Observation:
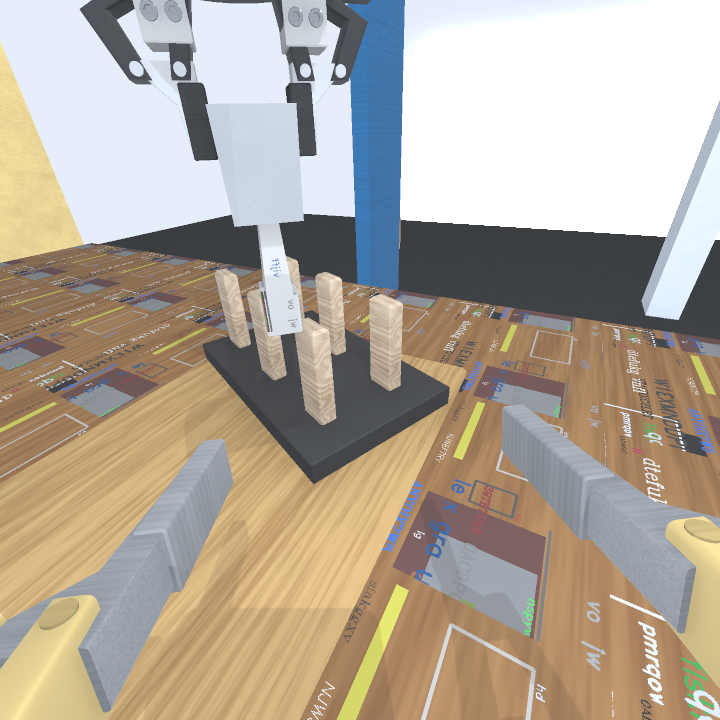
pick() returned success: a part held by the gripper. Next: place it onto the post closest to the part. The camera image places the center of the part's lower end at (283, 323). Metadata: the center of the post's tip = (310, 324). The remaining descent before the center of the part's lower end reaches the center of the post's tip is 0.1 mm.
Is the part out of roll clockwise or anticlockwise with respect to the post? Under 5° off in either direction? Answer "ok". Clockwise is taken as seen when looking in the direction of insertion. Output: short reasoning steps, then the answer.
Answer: Across its lower end, its midline runs from (266, 326) to (299, 321)
Matched to the post, that would run from (267, 328) to (297, 318)
So it's rolled about 21° clockwise
Answer: Clockwise
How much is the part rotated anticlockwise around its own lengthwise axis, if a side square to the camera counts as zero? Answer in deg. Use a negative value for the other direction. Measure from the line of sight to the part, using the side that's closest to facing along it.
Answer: 3
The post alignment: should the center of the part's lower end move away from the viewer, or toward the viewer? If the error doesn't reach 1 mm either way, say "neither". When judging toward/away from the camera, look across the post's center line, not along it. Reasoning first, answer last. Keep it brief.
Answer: Lower end at (283, 323), post at (310, 324)
Gap along the axis ≈ 0.1 mm
Pushed straight on, it lands at (283, 323)
Its miss has a component of 3.6 px away from the viewer
Scale that way ≈ 0.73 px/mm
Offset = 3.6 / 0.73 = 4.9 mm
Answer: Toward
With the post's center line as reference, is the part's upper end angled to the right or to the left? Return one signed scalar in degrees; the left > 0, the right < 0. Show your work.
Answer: Lower end at (283, 323)
50 mm back along its center line: (269, 233)
If it were straight, that would be at (269, 233)
The difference has a component of 0.0 px to the left
At about 2.03 px/mm, that's 0.0 / 2.03 = 0.0 mm
Its upper end leans asin(0.0 / 50) = 0° that way
Answer: 0
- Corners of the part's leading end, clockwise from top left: (264, 316), (296, 311), (303, 331), (268, 337)
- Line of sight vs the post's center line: 65°
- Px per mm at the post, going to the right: 1.8
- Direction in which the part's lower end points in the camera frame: [0.03, 0.86, 0.51]
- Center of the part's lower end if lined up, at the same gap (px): (310, 324)
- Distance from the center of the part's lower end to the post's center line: 16.1 mm
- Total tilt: 0°
